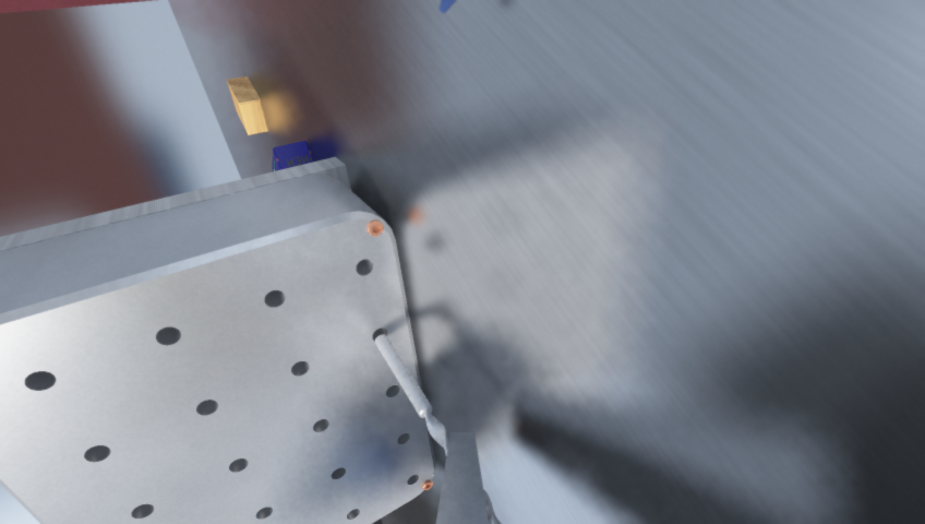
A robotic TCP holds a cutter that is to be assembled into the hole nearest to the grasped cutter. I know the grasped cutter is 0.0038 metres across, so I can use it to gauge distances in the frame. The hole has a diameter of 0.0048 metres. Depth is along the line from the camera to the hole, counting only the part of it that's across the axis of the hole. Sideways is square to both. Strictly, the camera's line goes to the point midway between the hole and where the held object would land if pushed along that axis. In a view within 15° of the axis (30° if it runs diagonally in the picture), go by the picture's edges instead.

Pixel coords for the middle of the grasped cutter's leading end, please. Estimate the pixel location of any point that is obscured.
x=380, y=338

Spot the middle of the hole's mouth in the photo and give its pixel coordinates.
x=380, y=335

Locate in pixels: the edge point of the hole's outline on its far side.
x=383, y=340

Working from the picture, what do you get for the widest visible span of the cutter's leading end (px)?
13 px

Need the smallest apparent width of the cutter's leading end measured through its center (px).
8 px

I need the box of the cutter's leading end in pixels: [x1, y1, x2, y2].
[374, 333, 386, 343]

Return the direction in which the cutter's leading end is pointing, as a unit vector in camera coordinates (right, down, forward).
[-0.52, -0.53, 0.66]

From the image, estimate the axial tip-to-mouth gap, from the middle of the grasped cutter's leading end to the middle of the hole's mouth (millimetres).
1.5 mm

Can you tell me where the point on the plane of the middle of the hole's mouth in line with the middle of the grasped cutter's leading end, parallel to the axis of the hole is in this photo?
x=378, y=335

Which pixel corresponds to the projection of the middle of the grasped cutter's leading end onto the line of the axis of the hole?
x=382, y=337

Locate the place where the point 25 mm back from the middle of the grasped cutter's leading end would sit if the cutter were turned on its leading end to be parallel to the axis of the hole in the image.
x=418, y=392

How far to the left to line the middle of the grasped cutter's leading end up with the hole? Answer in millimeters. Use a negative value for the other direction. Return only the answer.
-0.5

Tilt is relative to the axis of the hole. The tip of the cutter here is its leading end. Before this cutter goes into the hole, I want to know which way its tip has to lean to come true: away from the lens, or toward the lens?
Away from the lens

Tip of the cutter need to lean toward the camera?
No
